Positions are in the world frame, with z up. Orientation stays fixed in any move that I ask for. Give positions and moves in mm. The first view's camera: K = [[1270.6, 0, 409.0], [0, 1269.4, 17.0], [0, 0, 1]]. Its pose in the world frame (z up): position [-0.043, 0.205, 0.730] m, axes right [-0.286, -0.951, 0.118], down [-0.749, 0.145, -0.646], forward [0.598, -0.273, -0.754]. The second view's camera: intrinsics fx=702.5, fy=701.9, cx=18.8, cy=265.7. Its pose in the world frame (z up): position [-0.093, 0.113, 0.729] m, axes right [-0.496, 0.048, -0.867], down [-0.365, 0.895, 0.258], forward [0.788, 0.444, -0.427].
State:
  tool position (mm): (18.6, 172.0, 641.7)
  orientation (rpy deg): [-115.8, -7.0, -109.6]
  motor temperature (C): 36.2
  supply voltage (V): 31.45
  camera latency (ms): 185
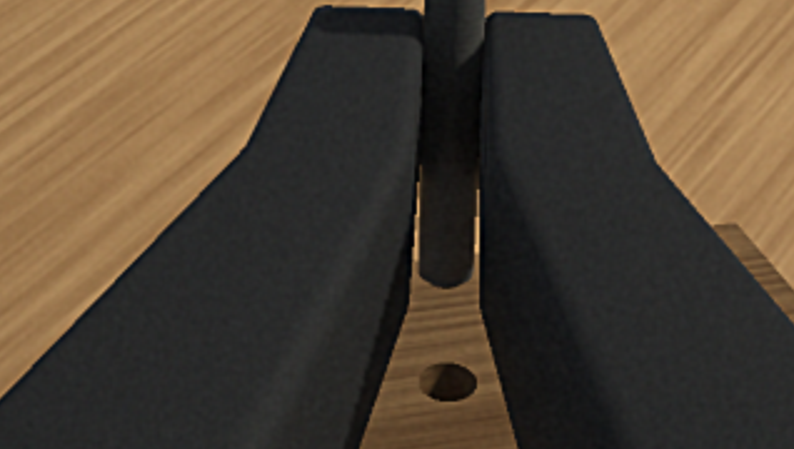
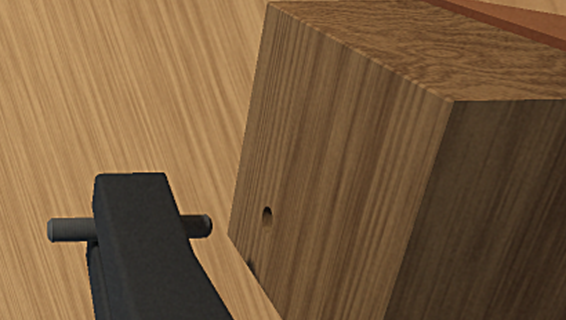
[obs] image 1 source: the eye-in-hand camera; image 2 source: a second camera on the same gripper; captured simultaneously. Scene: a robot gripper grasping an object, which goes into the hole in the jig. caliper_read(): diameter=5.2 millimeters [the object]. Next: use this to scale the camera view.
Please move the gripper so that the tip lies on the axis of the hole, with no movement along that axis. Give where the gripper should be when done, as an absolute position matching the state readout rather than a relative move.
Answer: (19.2, 171.1, 641.3)
